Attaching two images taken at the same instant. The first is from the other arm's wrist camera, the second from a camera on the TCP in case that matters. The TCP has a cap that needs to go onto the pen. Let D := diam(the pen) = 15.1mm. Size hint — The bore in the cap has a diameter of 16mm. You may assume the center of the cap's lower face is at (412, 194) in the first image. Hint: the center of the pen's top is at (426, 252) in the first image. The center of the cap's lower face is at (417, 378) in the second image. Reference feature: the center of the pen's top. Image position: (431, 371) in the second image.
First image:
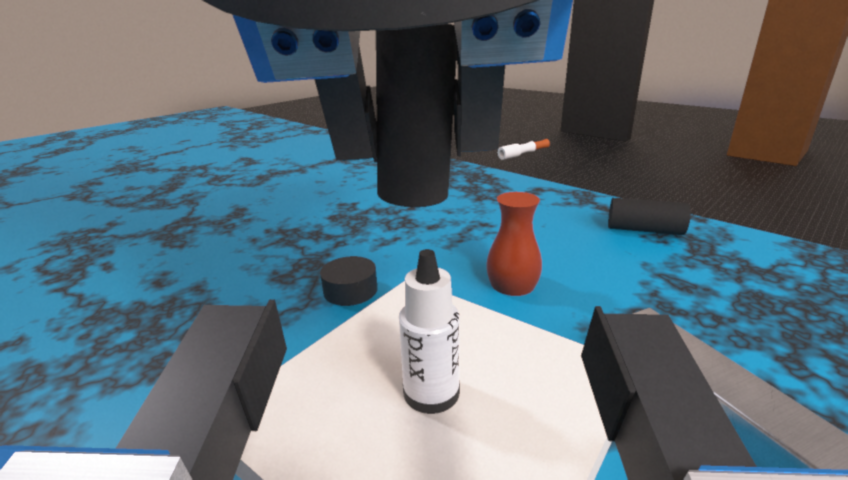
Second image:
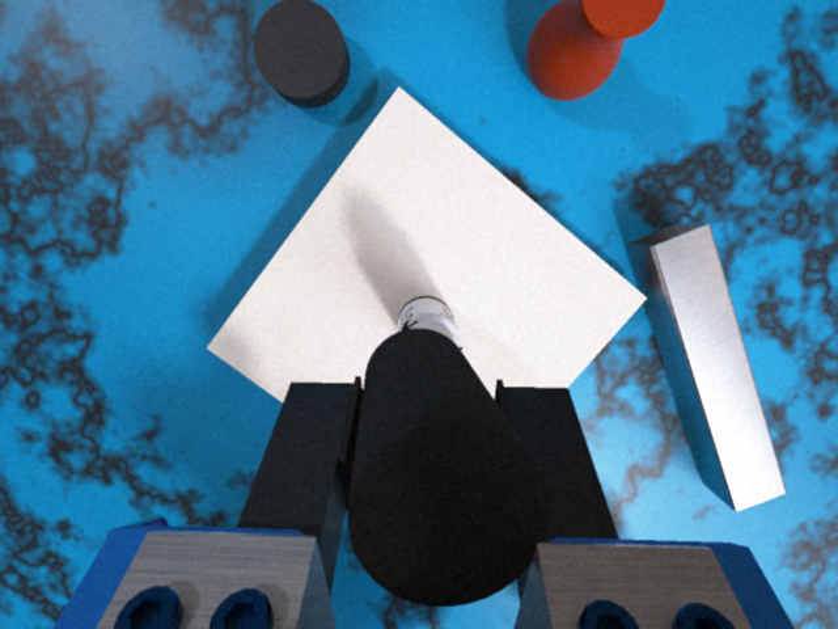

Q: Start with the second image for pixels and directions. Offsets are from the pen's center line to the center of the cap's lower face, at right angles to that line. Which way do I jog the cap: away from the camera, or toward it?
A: away

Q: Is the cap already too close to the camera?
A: Yes

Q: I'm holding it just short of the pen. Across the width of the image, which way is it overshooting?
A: To the left.

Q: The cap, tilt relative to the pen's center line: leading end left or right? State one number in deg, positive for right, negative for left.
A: -4
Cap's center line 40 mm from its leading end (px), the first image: (416, 39)
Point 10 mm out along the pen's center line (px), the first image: (425, 221)
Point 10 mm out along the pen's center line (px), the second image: (433, 385)
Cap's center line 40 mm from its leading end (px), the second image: (445, 496)
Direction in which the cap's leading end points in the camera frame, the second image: [-0.08, -0.17, 0.98]
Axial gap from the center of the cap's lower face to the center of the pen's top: 16.7 mm
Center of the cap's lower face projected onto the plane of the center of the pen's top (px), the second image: (416, 355)
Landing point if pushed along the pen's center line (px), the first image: (415, 247)

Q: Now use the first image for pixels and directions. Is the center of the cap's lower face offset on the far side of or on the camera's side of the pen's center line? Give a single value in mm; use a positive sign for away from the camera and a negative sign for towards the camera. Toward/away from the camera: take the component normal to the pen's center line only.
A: 3.7
